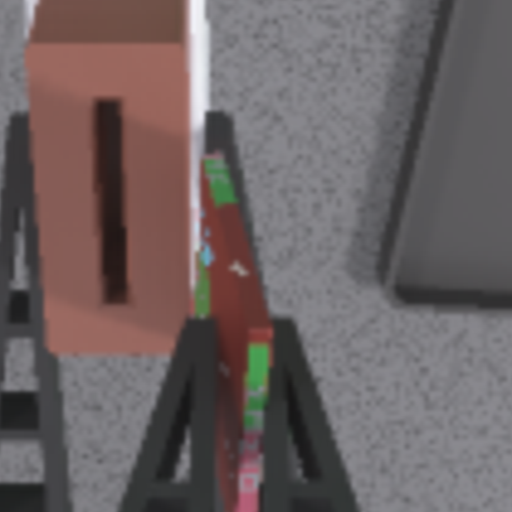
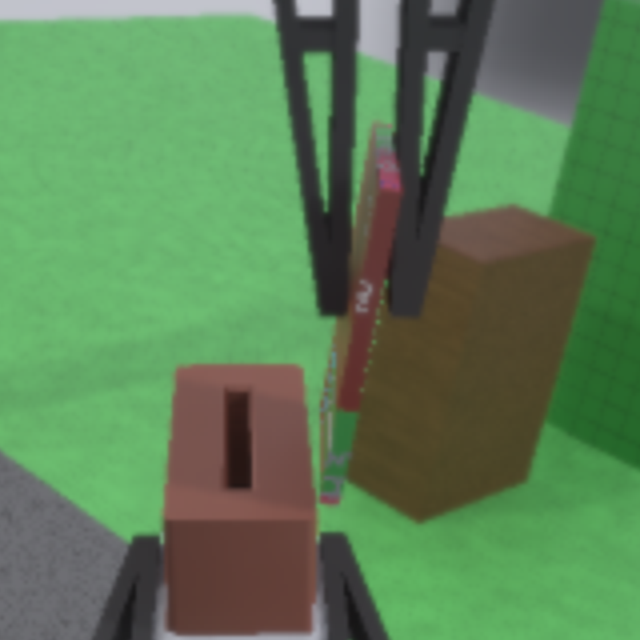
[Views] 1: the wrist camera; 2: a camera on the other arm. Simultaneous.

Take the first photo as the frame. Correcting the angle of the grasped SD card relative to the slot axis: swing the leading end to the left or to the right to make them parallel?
Right

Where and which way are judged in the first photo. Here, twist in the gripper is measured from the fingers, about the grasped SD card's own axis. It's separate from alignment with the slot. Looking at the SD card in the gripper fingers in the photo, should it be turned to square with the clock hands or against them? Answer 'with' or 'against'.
against

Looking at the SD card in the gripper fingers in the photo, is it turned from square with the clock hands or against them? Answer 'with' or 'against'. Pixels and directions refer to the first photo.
with

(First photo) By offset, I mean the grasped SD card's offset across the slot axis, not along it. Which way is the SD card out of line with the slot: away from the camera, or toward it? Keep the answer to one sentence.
It is out of line away from the camera.

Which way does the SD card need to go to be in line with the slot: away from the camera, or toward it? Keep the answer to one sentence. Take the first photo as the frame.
It needs to go toward the camera.

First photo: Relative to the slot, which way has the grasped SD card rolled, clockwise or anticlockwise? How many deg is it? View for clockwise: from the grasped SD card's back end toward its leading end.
3.4° clockwise

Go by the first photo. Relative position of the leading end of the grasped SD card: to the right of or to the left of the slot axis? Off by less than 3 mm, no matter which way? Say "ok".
Right

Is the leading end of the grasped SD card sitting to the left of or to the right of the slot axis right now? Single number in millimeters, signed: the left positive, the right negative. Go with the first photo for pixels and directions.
-9.9
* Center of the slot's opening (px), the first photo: (111, 208)
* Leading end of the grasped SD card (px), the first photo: (205, 254)
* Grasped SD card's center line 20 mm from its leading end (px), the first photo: (232, 364)
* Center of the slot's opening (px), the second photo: (239, 434)
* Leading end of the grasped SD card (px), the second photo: (329, 452)
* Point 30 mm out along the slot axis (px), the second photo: (238, 162)
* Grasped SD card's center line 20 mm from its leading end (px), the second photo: (363, 273)
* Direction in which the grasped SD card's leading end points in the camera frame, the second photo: [-0.14, 0.85, 0.51]
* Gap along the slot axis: 0.5 mm
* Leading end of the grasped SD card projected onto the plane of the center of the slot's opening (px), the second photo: (329, 456)
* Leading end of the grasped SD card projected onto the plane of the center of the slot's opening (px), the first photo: (205, 251)

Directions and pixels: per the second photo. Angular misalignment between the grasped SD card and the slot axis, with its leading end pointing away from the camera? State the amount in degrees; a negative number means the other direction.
-1.0

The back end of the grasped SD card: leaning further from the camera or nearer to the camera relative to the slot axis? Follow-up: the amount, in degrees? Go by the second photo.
1.0° further

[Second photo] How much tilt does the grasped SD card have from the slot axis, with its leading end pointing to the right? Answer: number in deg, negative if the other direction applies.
-8.0

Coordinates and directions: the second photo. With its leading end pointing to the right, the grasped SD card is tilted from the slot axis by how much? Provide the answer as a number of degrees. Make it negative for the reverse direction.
-8.0
